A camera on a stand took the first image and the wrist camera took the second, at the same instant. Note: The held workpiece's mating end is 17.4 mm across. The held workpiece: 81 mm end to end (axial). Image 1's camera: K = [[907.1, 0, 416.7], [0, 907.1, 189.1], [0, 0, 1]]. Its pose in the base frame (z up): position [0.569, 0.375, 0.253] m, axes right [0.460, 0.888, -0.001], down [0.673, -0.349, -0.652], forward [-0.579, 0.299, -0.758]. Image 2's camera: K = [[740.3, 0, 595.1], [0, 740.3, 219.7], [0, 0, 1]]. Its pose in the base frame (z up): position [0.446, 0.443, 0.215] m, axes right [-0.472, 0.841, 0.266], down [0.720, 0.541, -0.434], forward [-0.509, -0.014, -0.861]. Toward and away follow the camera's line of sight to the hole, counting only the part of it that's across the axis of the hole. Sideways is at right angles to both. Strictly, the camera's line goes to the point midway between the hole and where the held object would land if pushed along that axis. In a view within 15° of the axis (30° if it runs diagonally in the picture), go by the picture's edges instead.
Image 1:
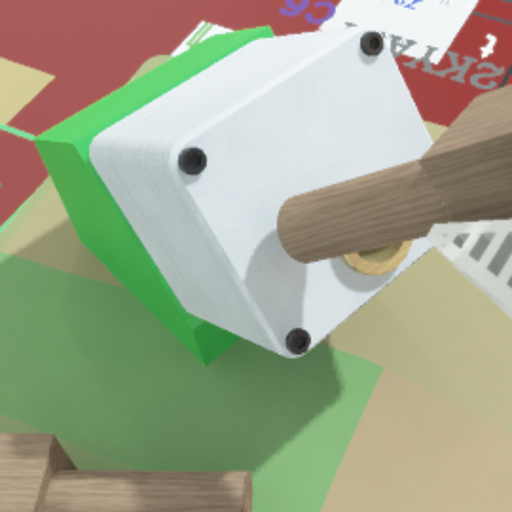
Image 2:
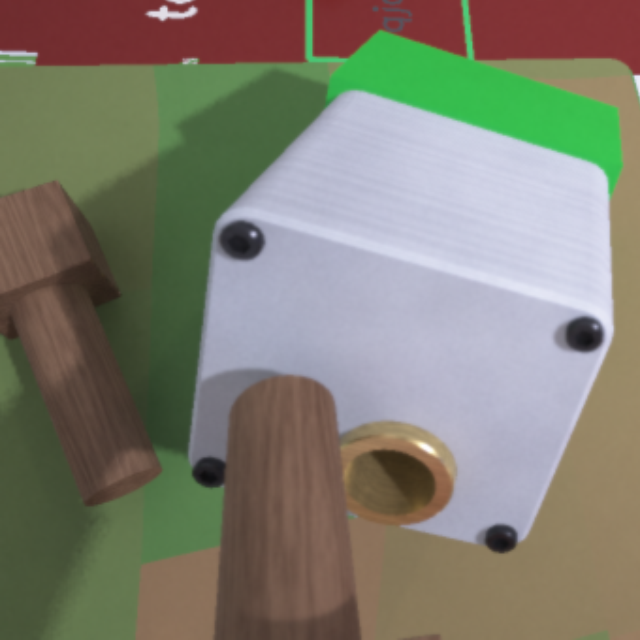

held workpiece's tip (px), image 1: [303, 229]
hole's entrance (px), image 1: [379, 230]
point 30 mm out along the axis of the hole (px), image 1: [447, 243]
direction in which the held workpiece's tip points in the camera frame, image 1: [-0.76, 0.20, 0.62]
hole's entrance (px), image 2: [390, 483]
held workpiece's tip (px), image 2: [283, 414]
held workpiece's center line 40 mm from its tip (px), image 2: [288, 616]
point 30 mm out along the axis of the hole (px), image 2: [343, 630]
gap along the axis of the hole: 4.4 mm
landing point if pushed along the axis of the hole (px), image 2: [292, 397]
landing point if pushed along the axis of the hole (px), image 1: [294, 227]
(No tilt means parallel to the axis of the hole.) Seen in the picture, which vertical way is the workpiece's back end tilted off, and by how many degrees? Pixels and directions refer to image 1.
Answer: Up, 18°
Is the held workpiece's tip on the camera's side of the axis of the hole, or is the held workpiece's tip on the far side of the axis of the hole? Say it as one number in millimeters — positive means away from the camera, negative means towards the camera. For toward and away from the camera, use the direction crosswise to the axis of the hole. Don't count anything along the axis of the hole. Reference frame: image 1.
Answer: -25.9
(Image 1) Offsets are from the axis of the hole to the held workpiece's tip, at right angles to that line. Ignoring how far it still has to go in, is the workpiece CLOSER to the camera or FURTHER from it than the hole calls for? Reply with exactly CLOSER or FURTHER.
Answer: CLOSER
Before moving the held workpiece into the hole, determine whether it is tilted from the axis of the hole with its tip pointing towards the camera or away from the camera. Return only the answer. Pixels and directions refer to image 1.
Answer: towards
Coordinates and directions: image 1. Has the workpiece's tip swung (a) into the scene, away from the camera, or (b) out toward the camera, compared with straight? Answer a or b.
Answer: b
